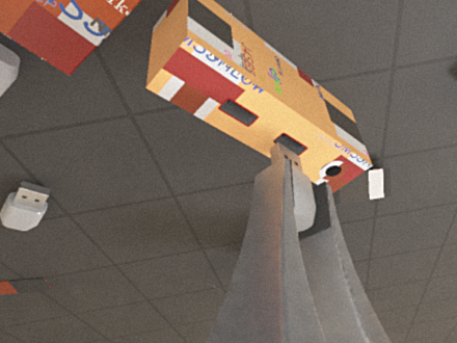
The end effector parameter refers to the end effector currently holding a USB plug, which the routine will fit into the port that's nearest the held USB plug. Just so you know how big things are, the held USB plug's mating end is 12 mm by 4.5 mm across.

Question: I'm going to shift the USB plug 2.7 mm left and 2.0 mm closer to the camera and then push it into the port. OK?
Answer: Not yet. That move goes the wrong way. Swing the USB plug's rear end 2.3° right, pivoting on its tip. Shift the USB plug 2.7 mm right and 2.0 mm closer to the camera. Then slide it straight in.
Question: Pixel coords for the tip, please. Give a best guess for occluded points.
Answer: (285, 152)
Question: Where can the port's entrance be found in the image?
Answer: (290, 144)
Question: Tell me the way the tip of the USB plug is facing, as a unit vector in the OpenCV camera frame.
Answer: [-0.11, -0.75, 0.65]
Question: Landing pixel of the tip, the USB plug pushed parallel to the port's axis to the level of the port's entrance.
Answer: (284, 150)
